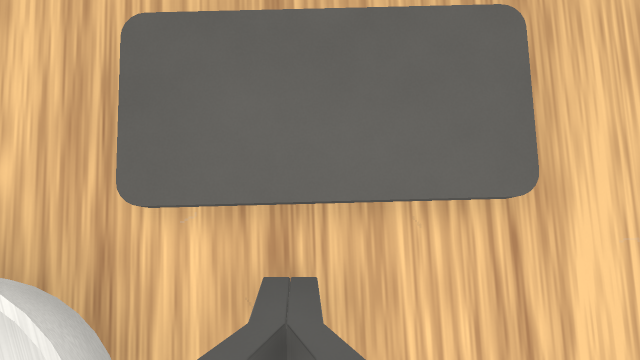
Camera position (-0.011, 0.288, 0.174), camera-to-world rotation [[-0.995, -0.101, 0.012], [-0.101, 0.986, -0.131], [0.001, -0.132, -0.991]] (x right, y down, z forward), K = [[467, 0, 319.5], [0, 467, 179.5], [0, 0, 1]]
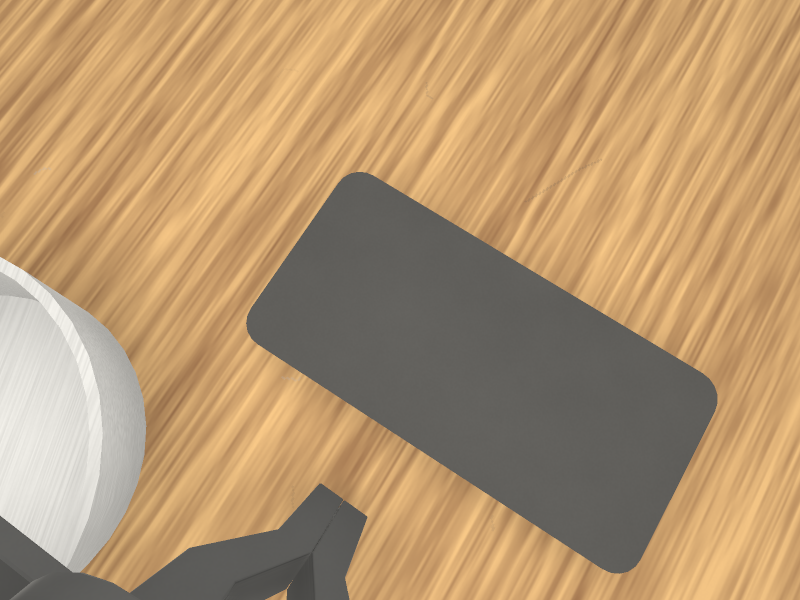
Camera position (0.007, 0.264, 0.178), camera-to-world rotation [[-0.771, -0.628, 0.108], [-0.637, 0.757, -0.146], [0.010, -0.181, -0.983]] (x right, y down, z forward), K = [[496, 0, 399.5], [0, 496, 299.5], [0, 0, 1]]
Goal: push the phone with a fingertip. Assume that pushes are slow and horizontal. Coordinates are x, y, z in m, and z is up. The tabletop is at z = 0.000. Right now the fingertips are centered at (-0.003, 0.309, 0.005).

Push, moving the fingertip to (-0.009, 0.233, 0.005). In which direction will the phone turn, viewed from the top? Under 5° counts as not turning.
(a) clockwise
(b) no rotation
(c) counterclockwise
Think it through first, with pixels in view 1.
The push goes from (290, 298) to (329, 94).
In view 1, it goes mostly up.
The center of mass is at (325, 105).
The push's line passes through the center of mass.
Pushing up, through the center of mass, slides it with almost no turn.
Answer: b
